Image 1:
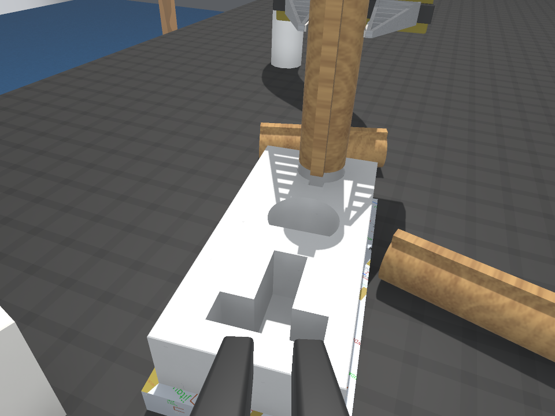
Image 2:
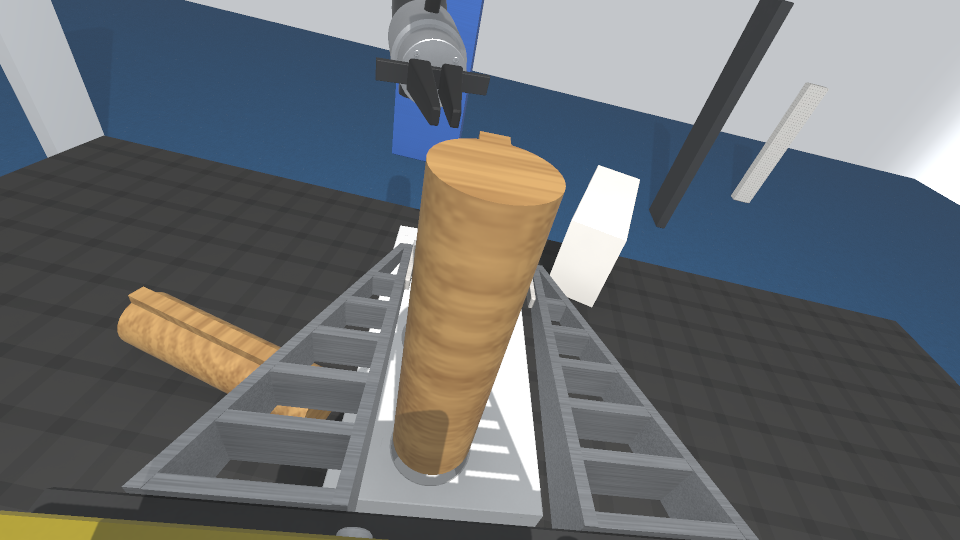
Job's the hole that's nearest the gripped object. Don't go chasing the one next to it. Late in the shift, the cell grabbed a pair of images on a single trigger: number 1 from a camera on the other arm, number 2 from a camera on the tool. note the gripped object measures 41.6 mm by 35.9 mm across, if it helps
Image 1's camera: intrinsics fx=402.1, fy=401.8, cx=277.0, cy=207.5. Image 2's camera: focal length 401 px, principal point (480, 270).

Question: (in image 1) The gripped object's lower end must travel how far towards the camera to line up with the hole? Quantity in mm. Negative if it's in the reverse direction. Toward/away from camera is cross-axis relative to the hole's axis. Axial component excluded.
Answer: -0.2
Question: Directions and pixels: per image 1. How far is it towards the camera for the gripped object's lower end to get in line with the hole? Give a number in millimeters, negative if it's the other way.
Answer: -0.2
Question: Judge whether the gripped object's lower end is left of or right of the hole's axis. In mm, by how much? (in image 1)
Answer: 0.1 mm right
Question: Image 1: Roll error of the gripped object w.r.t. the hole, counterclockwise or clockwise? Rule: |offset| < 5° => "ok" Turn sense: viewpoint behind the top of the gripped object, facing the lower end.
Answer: ok
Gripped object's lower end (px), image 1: (322, 160)
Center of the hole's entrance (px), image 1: (320, 169)
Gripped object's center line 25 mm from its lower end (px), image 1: (325, 131)
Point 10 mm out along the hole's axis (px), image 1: (322, 158)
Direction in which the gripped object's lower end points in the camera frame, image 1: [-0.03, 0.81, 0.59]
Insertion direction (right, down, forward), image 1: [-0.03, 0.80, 0.59]
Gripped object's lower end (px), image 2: (432, 434)
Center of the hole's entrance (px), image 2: (430, 443)
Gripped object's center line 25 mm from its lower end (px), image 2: (440, 404)
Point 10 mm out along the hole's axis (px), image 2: (433, 432)
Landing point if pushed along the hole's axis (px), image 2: (430, 443)
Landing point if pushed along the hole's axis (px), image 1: (321, 169)
